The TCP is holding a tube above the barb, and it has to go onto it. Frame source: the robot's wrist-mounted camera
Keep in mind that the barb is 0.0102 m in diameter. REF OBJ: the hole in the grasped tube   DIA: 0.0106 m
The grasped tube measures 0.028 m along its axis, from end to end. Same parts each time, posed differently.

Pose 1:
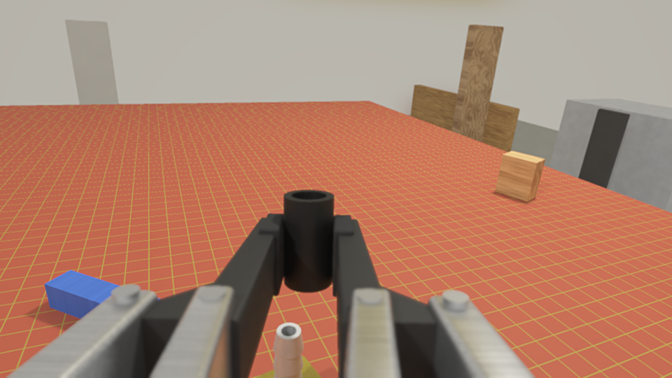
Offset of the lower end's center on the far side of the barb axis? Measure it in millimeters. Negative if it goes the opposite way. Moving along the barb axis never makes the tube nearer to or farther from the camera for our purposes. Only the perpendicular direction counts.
0.6

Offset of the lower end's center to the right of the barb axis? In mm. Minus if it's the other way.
5.8

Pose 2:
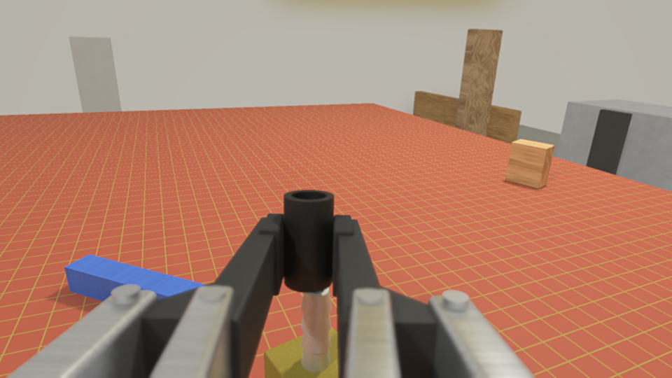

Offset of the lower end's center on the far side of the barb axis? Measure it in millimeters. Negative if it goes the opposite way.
-3.6

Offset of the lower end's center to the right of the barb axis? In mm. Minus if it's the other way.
-2.7

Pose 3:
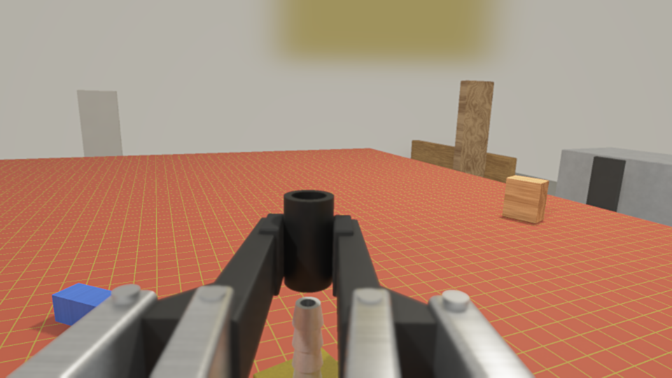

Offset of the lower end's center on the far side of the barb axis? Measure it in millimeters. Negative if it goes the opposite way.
0.0

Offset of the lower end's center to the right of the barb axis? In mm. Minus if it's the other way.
0.0

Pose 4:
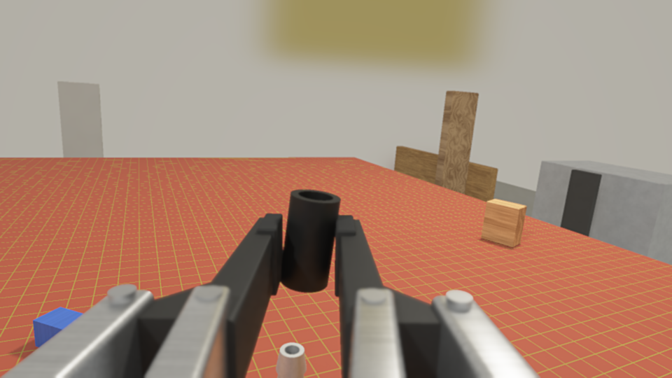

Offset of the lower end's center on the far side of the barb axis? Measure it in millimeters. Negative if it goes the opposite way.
-1.3

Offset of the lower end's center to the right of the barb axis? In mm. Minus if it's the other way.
2.6

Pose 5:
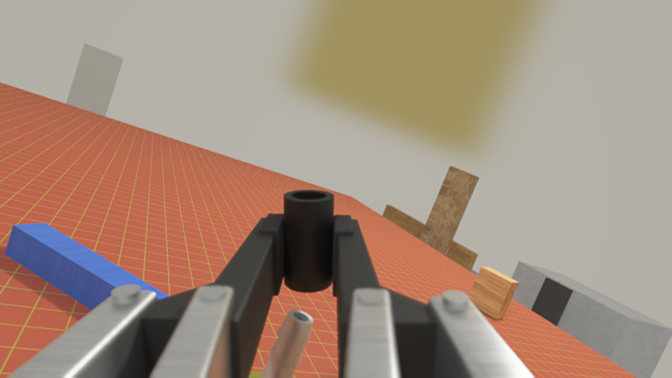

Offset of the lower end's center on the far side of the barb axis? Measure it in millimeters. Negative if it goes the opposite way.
5.5

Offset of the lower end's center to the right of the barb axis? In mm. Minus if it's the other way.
-1.8

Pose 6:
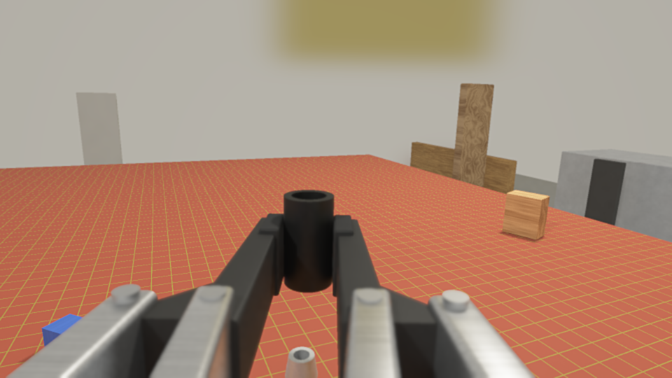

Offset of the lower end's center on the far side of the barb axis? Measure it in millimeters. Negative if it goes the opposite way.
7.4

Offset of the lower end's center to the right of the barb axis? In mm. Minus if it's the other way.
1.9
